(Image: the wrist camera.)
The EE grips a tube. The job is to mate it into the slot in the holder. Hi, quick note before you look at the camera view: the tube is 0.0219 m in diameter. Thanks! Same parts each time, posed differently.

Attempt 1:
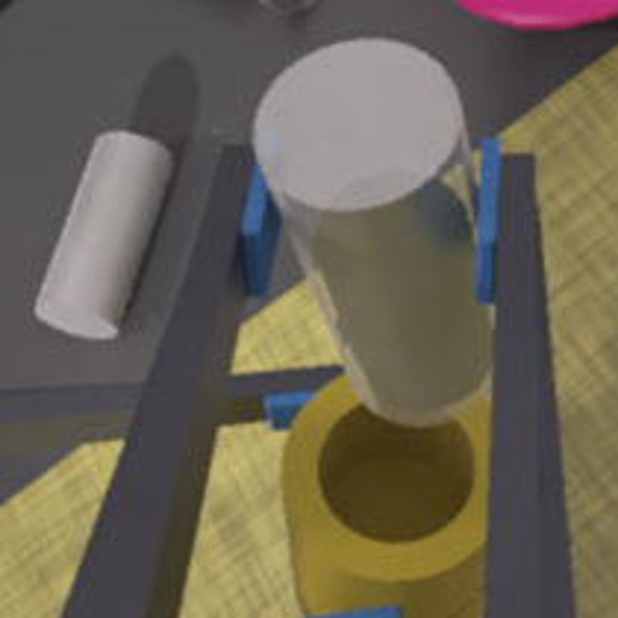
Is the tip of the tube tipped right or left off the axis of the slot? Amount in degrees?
10° right
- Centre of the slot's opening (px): (397, 467)

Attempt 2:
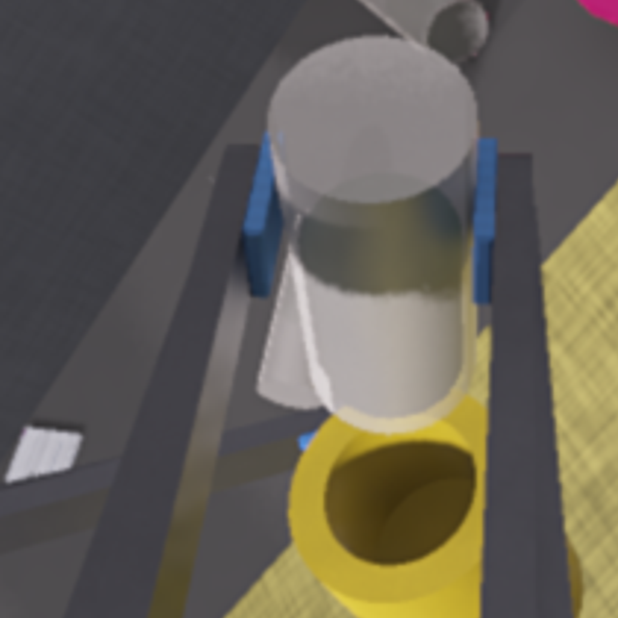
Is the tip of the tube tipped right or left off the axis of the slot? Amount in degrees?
16° left
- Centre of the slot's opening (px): (399, 488)

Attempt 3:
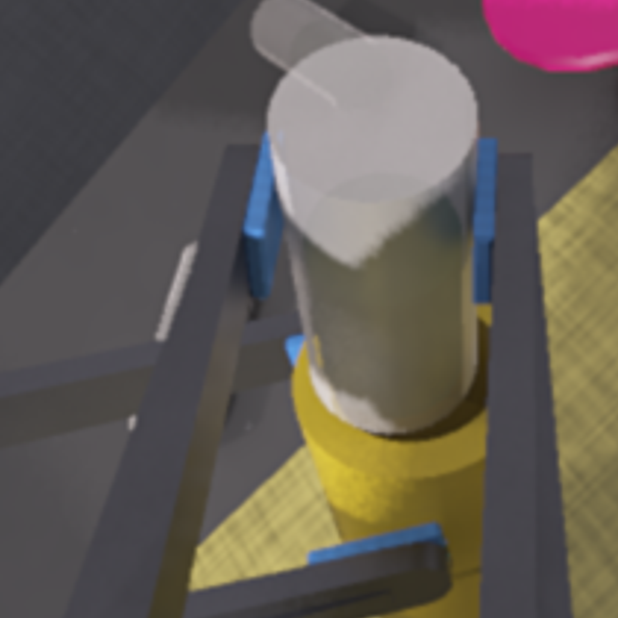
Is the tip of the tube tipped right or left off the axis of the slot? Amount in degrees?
4° left
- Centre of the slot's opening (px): (417, 369)

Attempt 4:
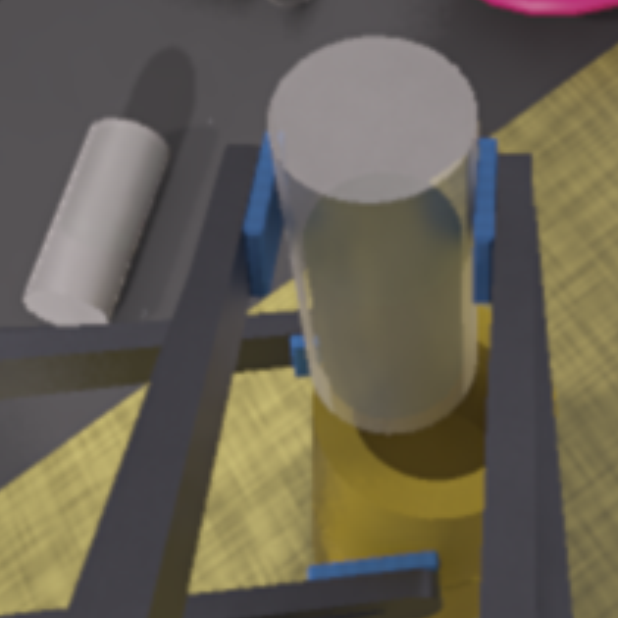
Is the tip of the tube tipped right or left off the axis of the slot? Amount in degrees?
5° right
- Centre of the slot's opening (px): (435, 403)

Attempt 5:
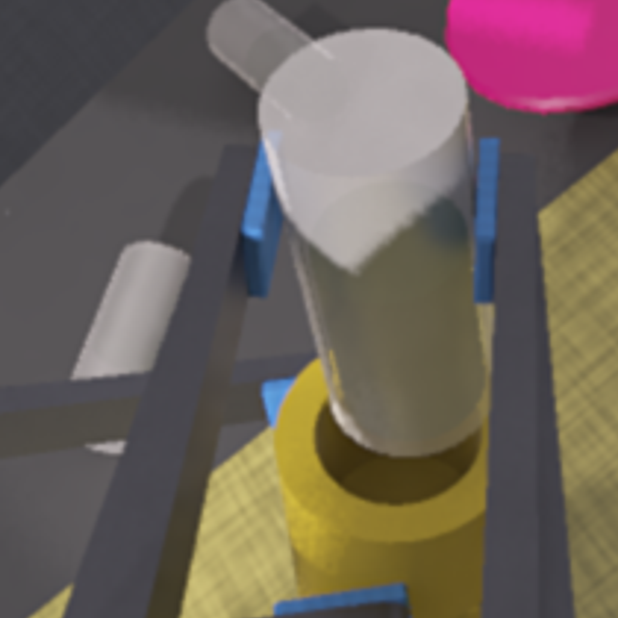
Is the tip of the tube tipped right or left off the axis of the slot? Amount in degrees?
5° right
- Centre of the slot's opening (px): (398, 431)

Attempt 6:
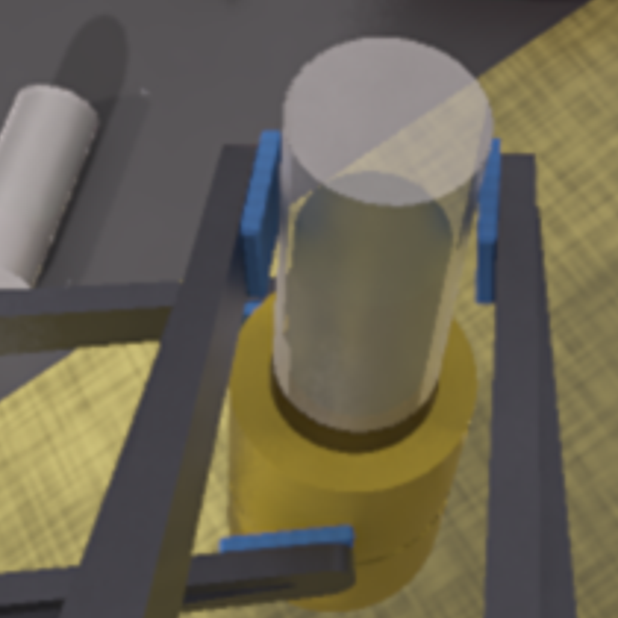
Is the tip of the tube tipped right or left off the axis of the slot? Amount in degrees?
0°
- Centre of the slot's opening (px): (354, 375)

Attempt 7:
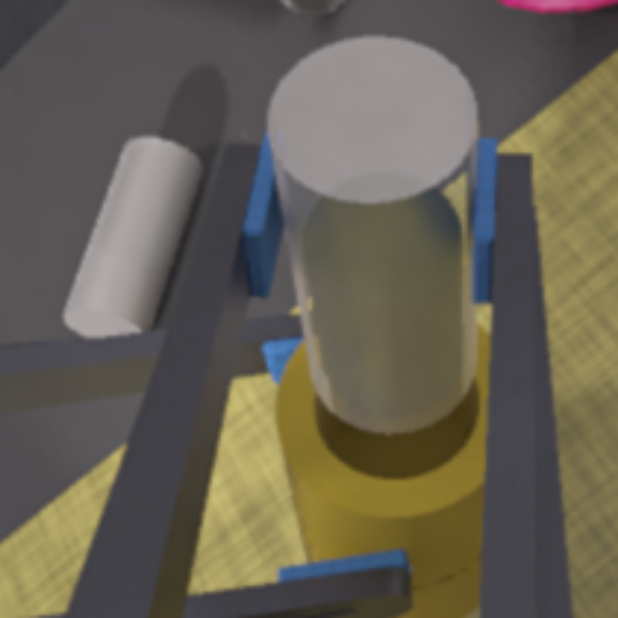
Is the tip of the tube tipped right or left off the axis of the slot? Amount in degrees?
0°
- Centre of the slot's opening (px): (397, 402)

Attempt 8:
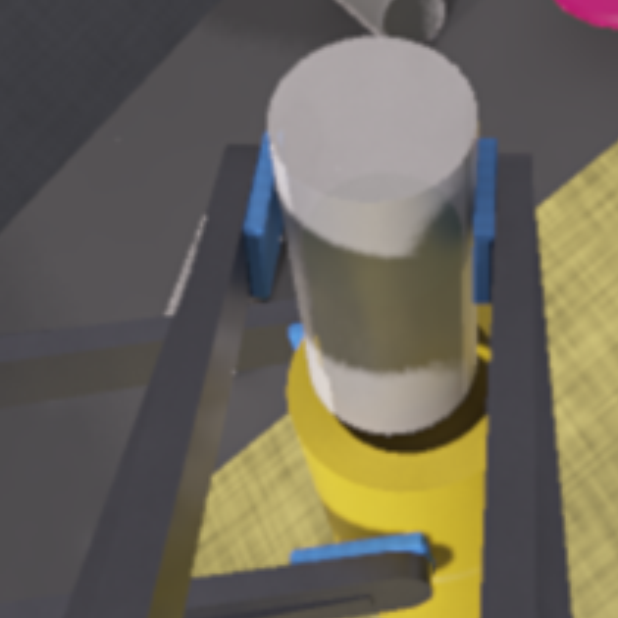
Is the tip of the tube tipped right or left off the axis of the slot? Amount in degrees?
4° left
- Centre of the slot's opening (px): (413, 376)
